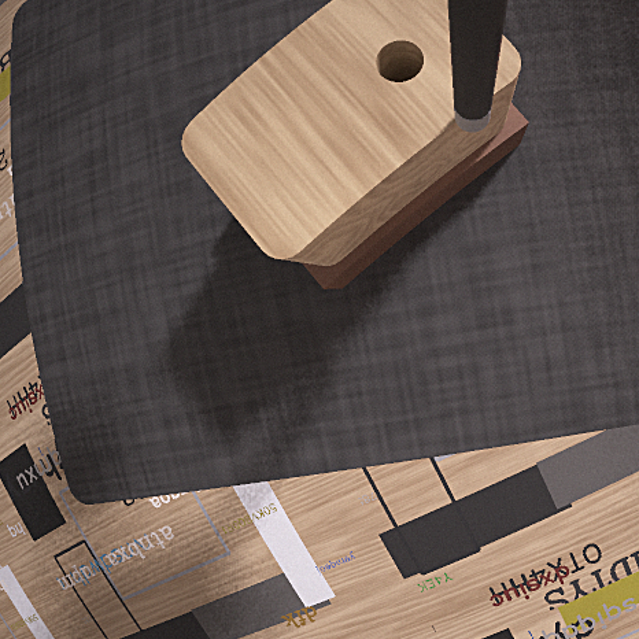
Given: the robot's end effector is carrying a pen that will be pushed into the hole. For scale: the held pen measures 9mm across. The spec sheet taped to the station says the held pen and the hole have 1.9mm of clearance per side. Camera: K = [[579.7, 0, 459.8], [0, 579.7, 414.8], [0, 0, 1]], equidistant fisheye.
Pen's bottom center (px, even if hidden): x=472, y=117
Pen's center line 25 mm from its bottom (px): x=473, y=85
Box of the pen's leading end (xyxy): [458, 104, 485, 129]
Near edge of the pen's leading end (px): x=473, y=129
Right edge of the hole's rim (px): x=423, y=57
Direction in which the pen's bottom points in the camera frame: [0.01, -0.22, 0.98]
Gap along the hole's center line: 3 mm
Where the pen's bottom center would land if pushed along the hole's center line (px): x=472, y=120
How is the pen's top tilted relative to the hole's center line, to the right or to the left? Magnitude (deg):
0°
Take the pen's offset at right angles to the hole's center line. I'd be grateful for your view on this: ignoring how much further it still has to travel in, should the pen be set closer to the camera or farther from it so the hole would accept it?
farther
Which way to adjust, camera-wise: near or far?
Far.
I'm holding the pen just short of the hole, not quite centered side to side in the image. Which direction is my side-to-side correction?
Leftward.
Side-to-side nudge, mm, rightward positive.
-17 mm
